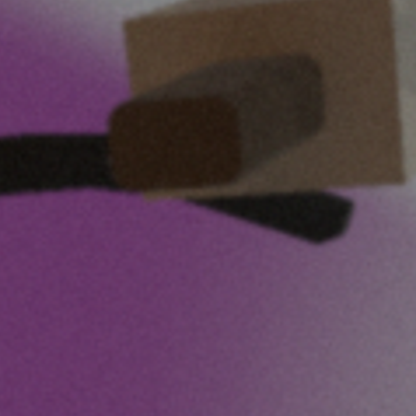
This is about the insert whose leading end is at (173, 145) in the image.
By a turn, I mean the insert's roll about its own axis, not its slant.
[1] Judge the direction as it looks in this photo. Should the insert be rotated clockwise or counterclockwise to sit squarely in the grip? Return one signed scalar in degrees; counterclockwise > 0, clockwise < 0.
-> -21
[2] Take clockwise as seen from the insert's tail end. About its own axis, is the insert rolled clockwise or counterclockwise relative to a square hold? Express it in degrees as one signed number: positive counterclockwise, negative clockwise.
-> -21
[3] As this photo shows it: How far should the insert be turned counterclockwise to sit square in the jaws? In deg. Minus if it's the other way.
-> -21
